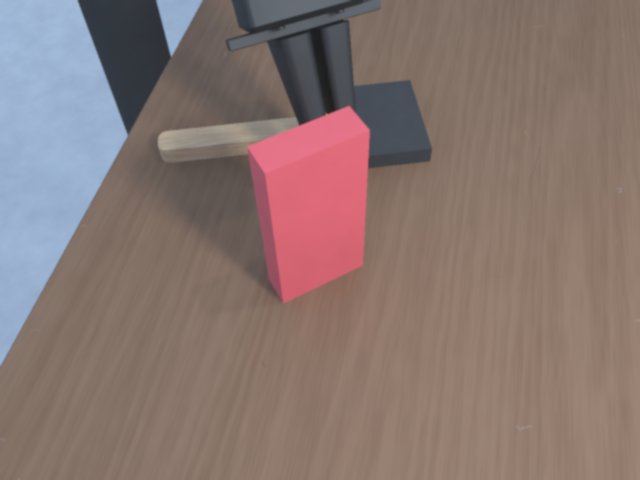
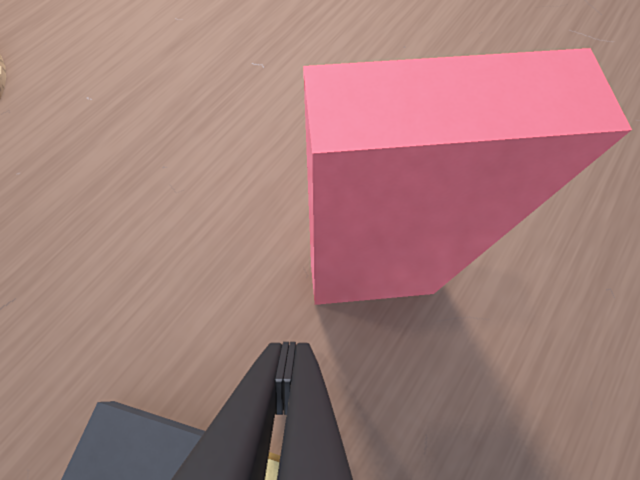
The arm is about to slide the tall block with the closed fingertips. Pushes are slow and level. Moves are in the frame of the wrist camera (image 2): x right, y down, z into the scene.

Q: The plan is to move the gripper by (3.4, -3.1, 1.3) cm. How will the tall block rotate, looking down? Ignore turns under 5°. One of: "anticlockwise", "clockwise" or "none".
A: clockwise

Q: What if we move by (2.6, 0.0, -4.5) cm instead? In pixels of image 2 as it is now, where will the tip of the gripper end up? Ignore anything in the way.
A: (374, 410)

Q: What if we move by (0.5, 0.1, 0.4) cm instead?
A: (302, 355)
